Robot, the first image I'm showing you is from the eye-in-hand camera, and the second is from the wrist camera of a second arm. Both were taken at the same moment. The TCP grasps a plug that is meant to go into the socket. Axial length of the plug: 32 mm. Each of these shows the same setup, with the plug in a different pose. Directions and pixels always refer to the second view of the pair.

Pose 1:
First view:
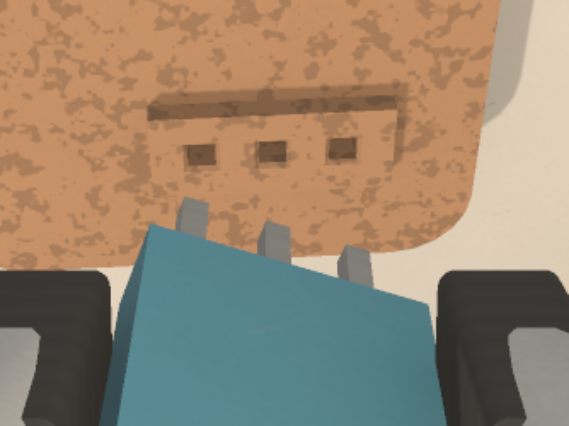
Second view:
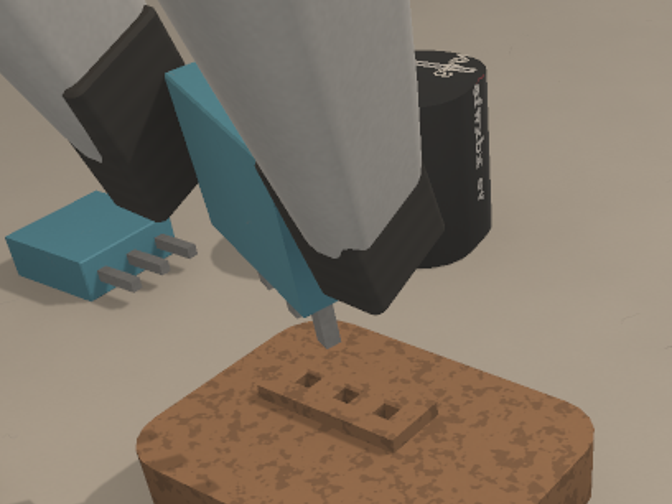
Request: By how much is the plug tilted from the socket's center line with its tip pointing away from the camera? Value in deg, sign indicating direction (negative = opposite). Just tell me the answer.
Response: +10
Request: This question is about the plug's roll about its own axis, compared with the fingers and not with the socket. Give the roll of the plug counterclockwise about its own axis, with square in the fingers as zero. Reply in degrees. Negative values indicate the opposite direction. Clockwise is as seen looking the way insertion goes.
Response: -20
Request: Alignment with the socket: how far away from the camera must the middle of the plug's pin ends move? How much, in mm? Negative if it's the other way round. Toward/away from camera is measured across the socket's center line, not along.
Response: +6.7
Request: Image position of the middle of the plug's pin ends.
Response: (300, 311)
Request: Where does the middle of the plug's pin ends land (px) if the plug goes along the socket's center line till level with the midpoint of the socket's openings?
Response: (319, 422)

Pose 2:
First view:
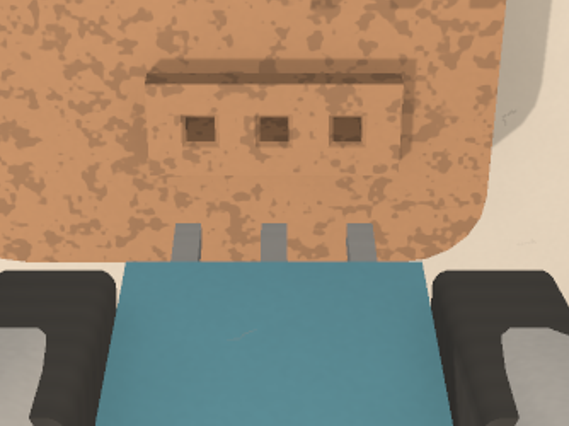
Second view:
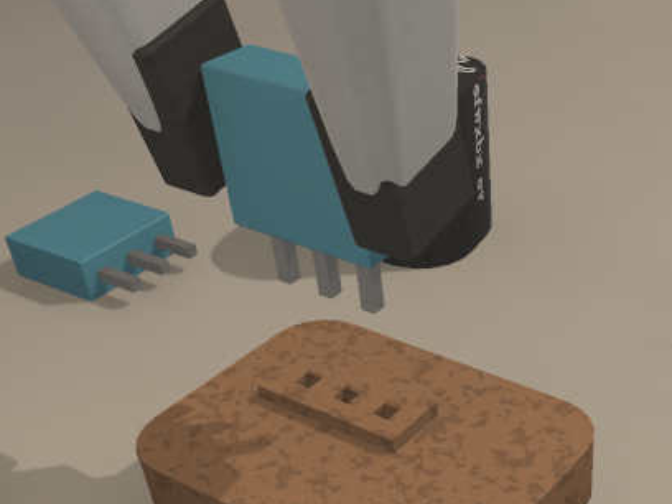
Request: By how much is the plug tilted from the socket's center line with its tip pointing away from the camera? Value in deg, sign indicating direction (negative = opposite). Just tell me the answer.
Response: 0
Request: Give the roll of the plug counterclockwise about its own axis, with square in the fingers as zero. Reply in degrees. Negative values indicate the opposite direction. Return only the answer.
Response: 0
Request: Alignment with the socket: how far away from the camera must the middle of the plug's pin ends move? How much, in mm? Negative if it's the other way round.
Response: 0.0
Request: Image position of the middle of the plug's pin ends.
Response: (330, 293)
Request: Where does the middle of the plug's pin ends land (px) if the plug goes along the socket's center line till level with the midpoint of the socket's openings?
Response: (346, 393)

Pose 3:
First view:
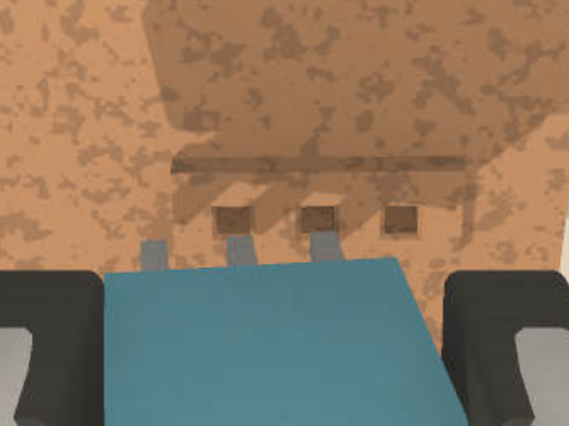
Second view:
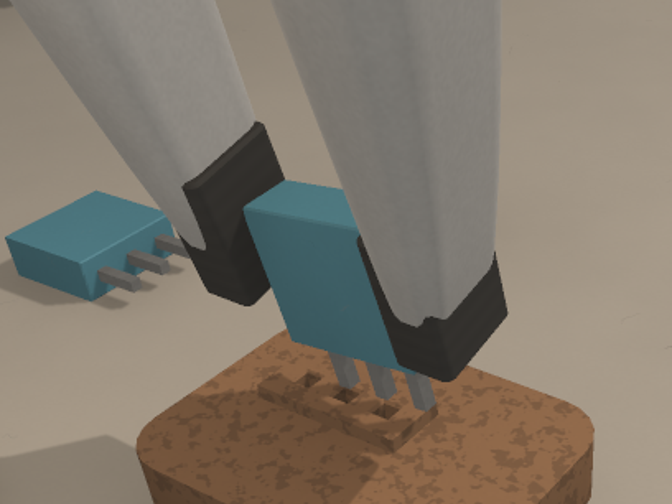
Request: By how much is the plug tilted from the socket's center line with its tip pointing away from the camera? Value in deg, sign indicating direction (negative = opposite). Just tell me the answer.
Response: -2
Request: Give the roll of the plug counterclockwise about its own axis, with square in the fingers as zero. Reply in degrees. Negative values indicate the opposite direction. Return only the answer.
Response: -2
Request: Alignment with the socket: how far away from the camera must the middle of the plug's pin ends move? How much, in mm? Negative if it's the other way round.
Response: +4.2
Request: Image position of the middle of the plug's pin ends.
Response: (386, 394)
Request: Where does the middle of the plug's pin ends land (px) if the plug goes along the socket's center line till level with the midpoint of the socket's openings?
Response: (388, 403)

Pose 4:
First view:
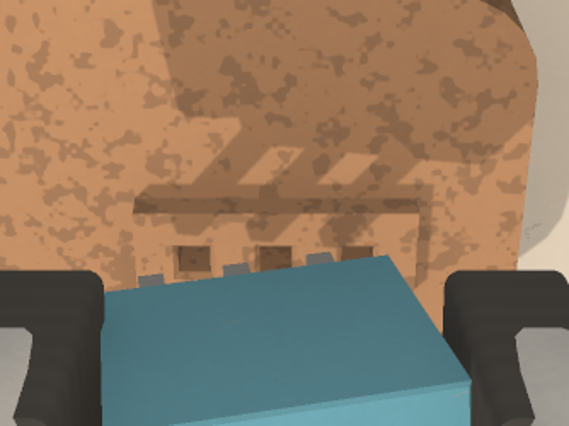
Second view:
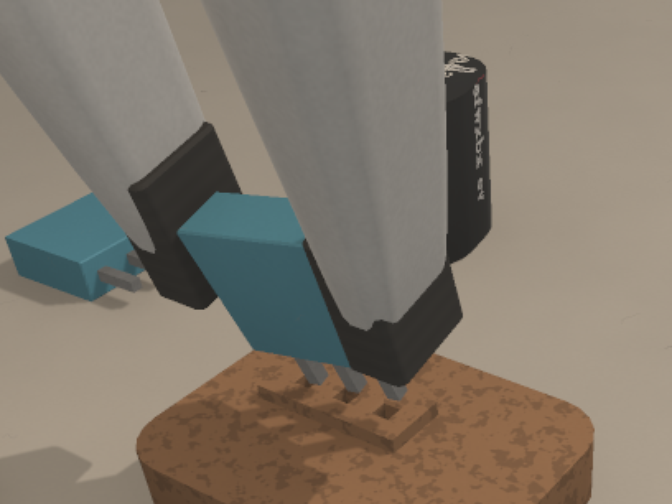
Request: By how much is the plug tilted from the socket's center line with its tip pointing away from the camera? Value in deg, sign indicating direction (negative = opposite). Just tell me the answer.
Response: +5
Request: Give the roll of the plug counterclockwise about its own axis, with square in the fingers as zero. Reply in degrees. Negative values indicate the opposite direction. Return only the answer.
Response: +4
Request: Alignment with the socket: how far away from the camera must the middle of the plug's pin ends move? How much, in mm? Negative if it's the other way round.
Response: +3.4
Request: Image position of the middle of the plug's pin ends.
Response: (357, 386)
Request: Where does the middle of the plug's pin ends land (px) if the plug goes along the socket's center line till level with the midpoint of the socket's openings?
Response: (360, 404)

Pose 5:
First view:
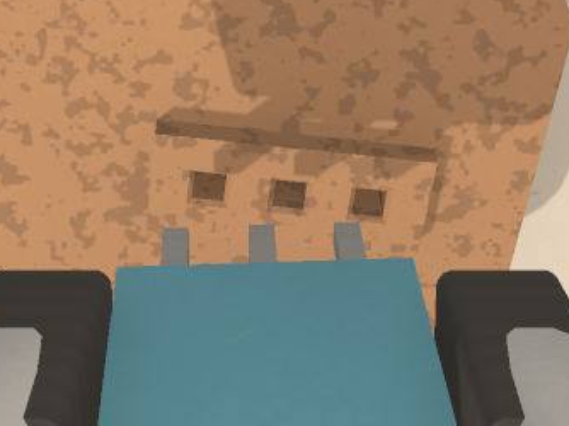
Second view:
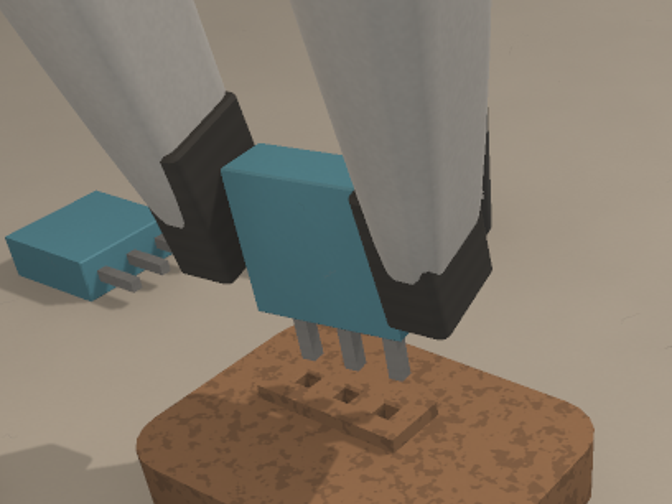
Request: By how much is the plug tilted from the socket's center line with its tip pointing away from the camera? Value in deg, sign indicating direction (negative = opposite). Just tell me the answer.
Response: -1
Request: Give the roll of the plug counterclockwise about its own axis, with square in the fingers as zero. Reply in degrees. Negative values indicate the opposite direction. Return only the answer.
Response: 0
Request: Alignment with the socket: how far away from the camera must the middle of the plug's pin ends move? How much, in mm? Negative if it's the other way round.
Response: +1.7
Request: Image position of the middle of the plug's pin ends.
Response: (355, 365)
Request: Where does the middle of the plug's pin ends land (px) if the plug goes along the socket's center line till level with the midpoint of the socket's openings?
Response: (360, 397)

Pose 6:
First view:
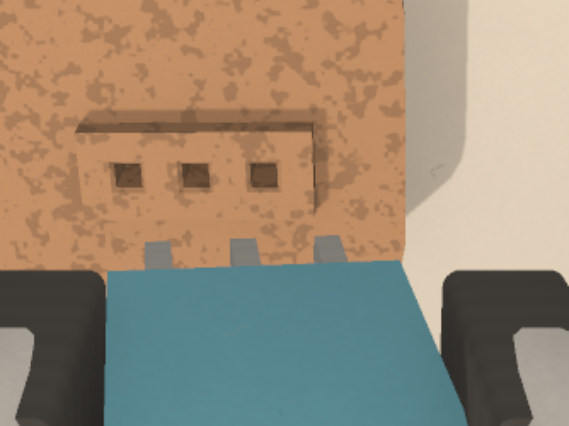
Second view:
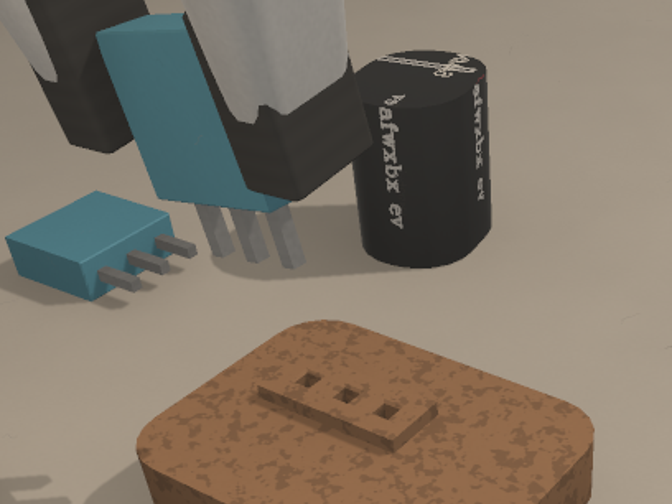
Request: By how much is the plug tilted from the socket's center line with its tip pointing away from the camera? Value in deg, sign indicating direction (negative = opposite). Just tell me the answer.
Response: -9
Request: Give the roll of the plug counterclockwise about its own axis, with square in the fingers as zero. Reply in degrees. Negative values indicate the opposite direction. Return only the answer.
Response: -2
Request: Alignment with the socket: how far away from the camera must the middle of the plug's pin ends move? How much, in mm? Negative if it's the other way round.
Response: -2.4
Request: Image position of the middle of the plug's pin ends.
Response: (258, 259)
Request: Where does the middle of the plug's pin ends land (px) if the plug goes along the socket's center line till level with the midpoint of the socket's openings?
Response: (285, 393)
